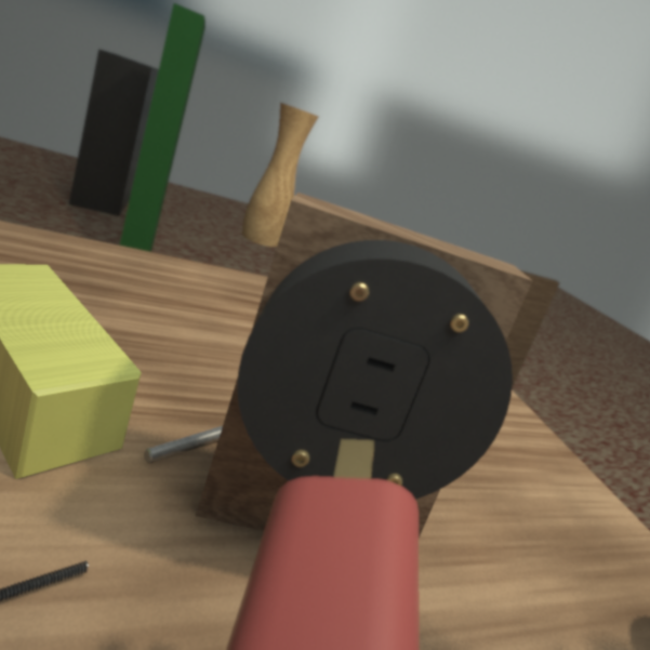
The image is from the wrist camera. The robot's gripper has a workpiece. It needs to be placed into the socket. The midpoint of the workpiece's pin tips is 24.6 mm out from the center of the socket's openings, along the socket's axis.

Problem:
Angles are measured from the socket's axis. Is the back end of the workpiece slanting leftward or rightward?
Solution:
It slants leftward.

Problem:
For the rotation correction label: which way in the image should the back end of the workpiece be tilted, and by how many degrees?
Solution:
Right, 6.9°

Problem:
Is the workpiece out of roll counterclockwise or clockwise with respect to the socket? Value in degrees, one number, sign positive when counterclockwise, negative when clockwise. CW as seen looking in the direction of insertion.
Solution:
19.2

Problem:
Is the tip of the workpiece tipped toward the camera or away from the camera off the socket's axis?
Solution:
toward

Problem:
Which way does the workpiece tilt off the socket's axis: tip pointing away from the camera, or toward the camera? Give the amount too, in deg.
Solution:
toward, 7.9°

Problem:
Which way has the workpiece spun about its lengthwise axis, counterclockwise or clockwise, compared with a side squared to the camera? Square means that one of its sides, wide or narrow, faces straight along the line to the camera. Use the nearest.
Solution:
counterclockwise

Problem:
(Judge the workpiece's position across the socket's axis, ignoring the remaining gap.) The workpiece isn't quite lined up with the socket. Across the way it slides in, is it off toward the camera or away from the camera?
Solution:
away

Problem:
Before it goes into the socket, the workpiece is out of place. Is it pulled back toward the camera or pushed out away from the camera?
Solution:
Pushed out

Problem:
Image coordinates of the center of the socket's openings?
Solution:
[372, 387]

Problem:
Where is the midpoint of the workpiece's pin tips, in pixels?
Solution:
[358, 466]

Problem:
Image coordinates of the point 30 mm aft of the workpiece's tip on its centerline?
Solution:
[335, 631]

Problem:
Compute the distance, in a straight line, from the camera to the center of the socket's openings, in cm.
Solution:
12.2 cm

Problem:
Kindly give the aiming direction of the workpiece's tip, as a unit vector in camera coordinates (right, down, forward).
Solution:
[0.05, -0.39, 0.92]

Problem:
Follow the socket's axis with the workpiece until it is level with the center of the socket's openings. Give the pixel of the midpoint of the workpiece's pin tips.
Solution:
[357, 399]

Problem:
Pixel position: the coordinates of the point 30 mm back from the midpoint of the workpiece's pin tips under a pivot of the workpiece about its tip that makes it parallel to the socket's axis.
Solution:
[359, 610]
